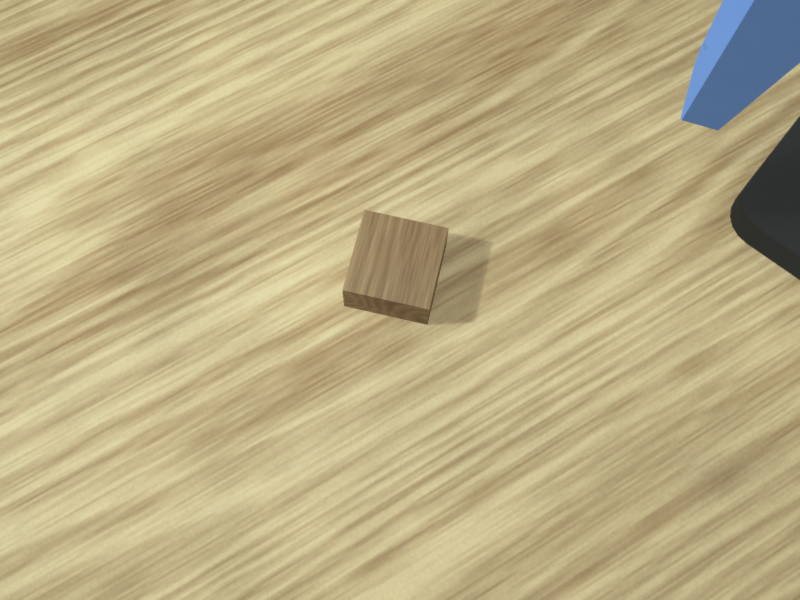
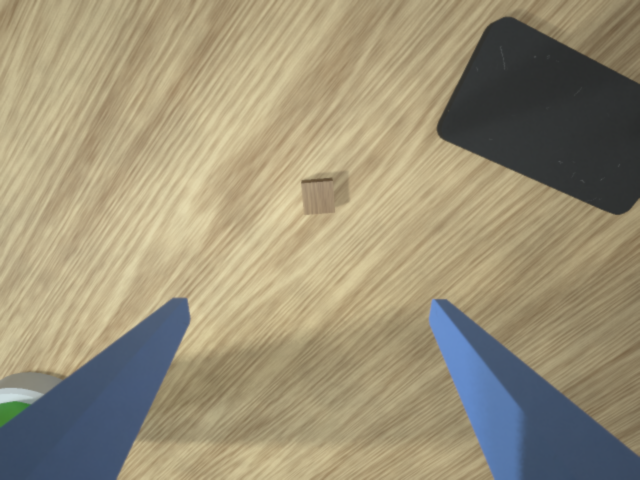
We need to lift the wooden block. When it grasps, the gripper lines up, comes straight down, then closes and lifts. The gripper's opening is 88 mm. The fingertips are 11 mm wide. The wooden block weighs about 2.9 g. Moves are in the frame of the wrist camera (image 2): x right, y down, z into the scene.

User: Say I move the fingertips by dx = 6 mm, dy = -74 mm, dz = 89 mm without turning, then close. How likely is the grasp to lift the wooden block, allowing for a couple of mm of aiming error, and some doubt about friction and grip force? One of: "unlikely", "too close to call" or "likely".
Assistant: unlikely

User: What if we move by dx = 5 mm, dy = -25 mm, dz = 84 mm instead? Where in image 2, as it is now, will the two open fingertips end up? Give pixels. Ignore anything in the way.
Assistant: [251, 239] and [392, 240]

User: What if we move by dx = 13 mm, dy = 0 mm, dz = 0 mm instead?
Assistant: [225, 308] and [466, 309]

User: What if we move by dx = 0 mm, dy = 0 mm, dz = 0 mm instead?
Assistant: [189, 308] and [430, 309]

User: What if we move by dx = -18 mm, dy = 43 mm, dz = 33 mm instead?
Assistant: [178, 385] and [367, 385]

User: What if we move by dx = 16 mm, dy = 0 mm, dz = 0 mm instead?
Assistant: [233, 308] and [473, 309]

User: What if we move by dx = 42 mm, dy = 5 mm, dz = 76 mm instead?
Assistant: [310, 289] and [457, 290]

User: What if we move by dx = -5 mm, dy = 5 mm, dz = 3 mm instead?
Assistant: [178, 320] and [413, 321]

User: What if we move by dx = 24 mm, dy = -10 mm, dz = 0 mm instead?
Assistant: [256, 282] and [496, 283]
